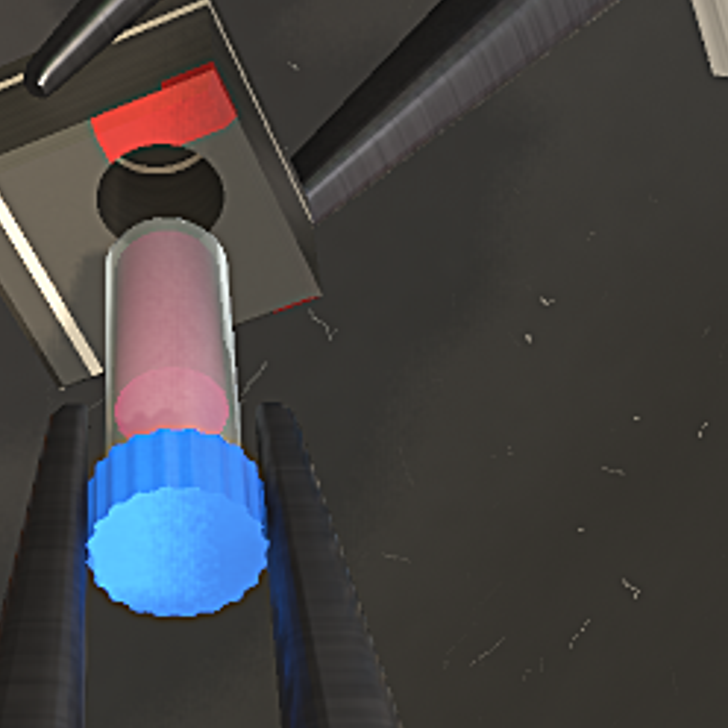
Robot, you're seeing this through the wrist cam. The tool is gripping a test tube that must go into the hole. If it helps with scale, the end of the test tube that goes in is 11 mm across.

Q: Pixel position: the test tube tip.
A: (165, 263)

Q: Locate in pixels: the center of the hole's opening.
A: (160, 198)

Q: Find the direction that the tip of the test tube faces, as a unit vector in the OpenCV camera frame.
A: [0.01, -0.64, 0.77]

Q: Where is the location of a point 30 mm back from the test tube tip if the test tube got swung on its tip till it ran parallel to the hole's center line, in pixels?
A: (174, 486)

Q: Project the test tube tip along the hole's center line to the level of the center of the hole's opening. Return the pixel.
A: (161, 157)

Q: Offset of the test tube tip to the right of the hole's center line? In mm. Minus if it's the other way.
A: 0.3

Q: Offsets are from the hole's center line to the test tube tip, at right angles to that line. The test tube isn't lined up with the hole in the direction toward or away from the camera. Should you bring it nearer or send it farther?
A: Farther

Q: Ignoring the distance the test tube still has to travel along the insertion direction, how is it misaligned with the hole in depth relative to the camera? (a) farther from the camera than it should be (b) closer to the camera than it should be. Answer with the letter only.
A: b

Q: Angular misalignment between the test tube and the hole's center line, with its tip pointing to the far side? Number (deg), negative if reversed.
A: 0
